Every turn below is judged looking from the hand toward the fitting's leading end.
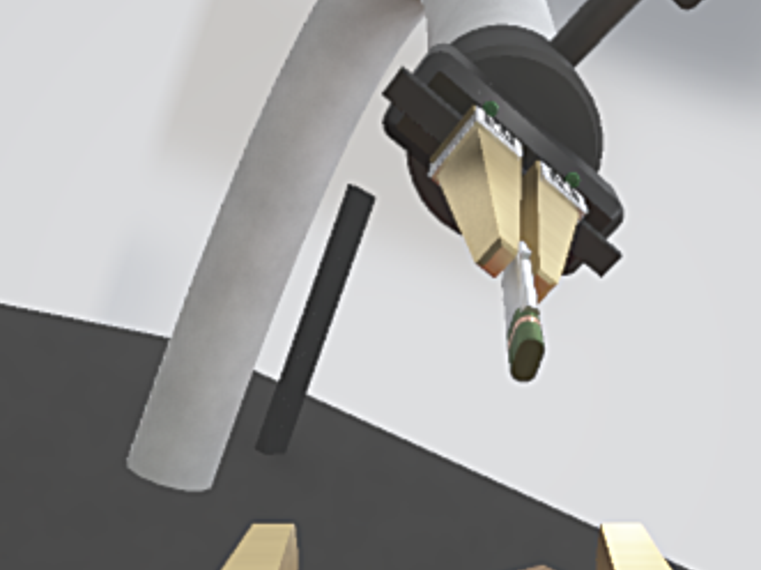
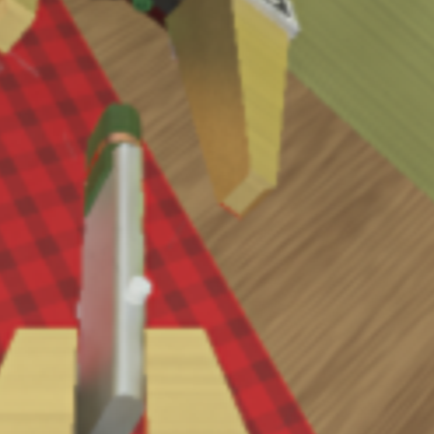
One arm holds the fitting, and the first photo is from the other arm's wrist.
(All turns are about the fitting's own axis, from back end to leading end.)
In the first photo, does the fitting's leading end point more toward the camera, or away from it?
Toward
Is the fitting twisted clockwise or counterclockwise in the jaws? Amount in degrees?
23.5 degrees clockwise
